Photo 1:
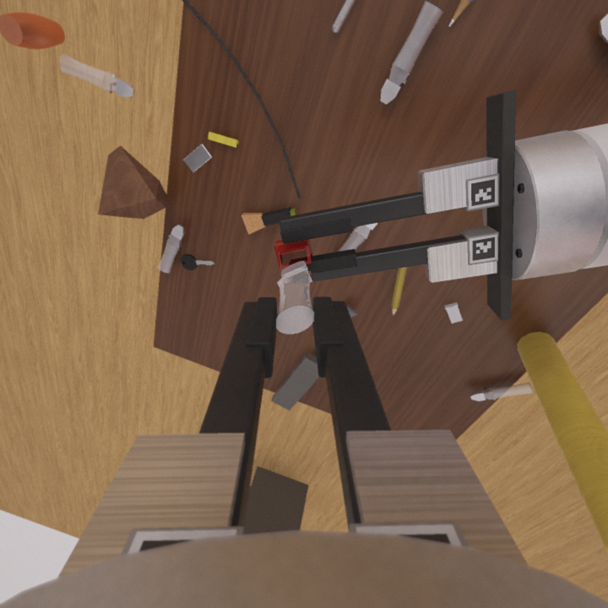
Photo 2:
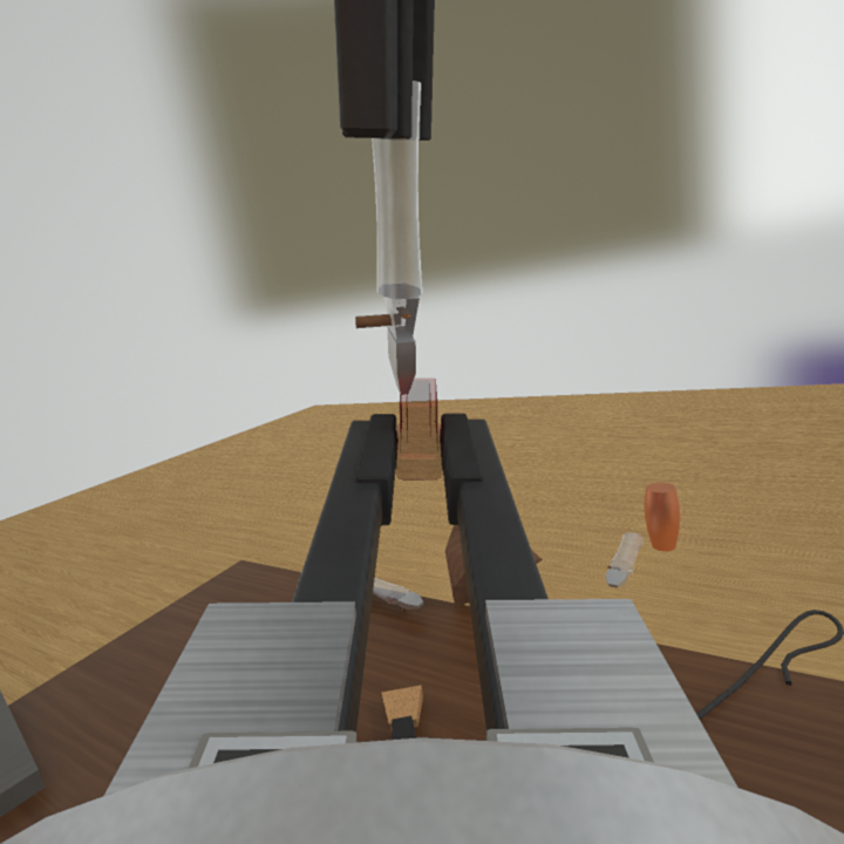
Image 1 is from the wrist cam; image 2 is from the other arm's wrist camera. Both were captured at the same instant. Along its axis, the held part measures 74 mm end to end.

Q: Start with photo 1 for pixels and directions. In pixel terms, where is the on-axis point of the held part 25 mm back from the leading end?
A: (294, 279)
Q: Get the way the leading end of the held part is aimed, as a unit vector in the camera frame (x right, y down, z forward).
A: [-0.02, -0.40, 0.92]
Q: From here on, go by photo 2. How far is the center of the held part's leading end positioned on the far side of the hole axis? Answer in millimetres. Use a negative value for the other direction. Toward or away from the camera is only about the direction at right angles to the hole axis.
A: 0
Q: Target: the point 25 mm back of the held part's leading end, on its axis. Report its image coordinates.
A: (400, 304)
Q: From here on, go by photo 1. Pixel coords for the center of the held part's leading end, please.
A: (294, 265)
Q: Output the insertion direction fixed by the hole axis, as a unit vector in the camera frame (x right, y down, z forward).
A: [-0.03, -0.39, 0.92]
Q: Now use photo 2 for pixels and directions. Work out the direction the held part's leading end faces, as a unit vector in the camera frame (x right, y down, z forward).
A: [0.01, 0.88, 0.47]
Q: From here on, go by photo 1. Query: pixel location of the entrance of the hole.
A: (293, 257)
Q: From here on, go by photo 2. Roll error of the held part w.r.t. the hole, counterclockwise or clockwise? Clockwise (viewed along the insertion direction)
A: Counterclockwise
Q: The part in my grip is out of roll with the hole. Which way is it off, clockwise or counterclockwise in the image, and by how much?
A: Counterclockwise, by 12°.
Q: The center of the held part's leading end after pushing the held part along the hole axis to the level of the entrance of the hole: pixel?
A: (402, 390)
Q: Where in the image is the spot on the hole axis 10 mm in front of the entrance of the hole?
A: (418, 358)
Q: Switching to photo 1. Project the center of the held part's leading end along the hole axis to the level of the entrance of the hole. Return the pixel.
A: (294, 265)
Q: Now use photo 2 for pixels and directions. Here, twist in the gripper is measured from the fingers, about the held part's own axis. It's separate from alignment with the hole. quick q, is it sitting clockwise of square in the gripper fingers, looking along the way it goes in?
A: no
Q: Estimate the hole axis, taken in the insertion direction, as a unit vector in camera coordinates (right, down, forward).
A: [0.00, 0.88, 0.48]
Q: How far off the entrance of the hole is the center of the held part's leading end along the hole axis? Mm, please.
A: 0 mm
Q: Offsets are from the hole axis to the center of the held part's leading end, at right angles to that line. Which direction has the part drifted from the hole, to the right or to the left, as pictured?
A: It has drifted to the left.
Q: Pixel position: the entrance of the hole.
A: (418, 391)
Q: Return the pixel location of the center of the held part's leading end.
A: (402, 390)
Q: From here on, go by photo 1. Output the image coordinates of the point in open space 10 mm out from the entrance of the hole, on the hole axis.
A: (293, 262)
